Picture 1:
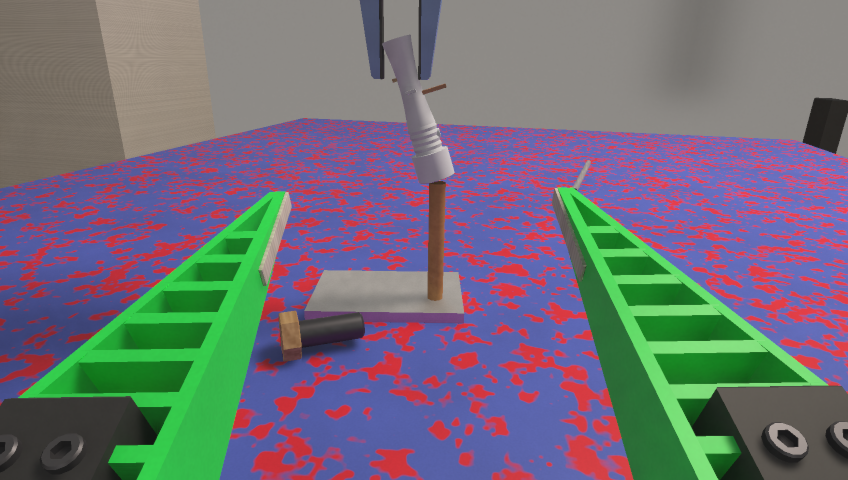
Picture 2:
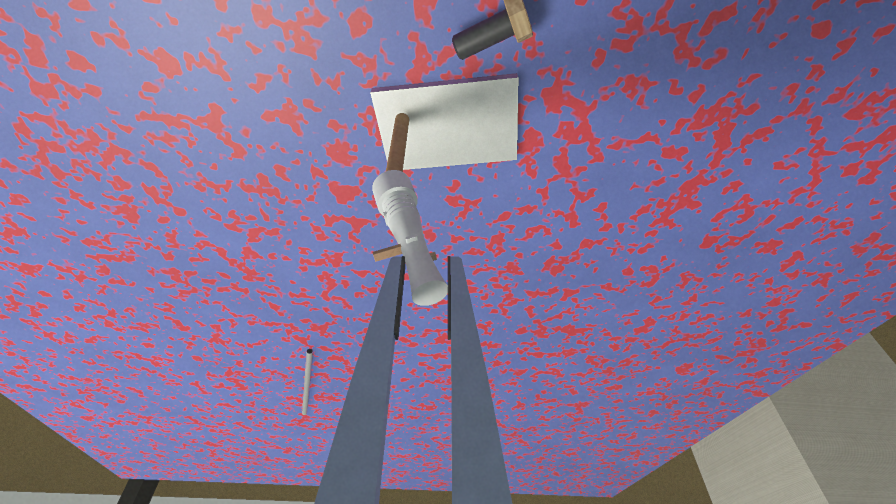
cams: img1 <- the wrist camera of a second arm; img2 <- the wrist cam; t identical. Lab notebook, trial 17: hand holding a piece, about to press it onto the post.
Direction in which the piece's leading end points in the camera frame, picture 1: [0.29, 0.91, 0.29]
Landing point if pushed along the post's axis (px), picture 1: [436, 183]
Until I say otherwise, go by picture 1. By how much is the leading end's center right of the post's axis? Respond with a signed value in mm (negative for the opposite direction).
-0.4
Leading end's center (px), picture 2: [391, 186]
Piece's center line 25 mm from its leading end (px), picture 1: [422, 128]
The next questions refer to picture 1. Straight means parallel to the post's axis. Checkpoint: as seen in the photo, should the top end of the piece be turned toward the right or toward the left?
right
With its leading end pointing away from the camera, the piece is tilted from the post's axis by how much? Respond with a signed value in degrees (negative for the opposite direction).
-2
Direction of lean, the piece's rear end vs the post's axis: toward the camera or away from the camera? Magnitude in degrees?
2° away
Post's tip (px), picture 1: [437, 182]
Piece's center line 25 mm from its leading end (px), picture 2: [404, 220]
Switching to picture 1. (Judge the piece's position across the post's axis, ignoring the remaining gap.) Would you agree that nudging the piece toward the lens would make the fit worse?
Yes
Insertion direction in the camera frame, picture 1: [-0.01, 0.94, 0.34]
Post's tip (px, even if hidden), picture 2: [392, 185]
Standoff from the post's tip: 2.8 mm
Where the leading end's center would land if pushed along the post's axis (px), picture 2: [392, 182]
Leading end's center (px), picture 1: [436, 177]
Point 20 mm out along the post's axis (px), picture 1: [438, 142]
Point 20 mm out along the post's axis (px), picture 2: [387, 213]
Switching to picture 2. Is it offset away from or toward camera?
Toward
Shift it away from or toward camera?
Away
